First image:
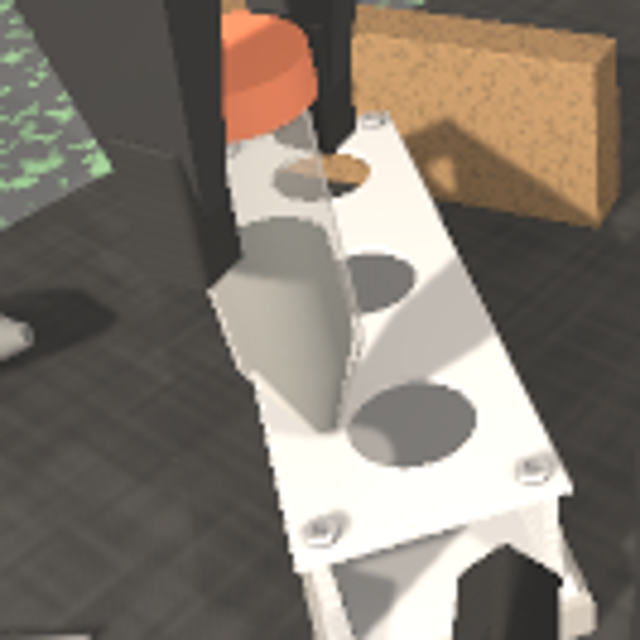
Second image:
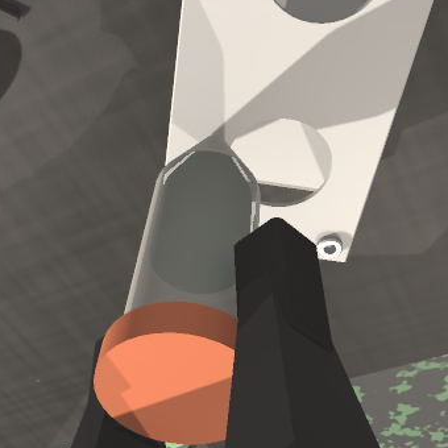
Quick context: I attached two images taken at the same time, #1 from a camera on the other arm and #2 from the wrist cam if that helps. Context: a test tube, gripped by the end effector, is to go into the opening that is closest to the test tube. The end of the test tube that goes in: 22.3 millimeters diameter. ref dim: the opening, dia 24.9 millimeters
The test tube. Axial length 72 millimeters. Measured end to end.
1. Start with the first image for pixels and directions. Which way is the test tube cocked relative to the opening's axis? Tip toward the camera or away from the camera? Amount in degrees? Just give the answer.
0 degrees
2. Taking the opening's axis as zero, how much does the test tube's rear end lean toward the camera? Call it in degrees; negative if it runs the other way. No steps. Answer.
0
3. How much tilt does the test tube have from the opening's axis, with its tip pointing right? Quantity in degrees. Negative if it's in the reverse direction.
0
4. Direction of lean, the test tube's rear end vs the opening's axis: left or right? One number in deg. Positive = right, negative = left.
0
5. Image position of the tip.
(325, 426)
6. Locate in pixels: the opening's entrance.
(412, 420)
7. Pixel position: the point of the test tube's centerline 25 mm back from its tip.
(293, 322)
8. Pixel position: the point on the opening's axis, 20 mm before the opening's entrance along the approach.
(395, 340)
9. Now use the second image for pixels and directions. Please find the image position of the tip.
(214, 145)
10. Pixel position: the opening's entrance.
(279, 164)
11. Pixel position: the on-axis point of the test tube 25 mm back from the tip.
(205, 210)
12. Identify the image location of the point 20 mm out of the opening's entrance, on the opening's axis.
(279, 216)
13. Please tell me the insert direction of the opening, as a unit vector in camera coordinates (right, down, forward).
[0.09, -0.65, 0.76]
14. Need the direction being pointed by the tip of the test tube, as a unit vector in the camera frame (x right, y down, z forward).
[0.09, -0.64, 0.76]
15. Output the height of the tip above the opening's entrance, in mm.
1 mm
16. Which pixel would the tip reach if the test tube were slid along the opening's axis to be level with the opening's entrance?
(214, 143)
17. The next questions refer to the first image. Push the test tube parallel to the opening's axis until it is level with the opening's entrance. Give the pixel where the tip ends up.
(326, 430)
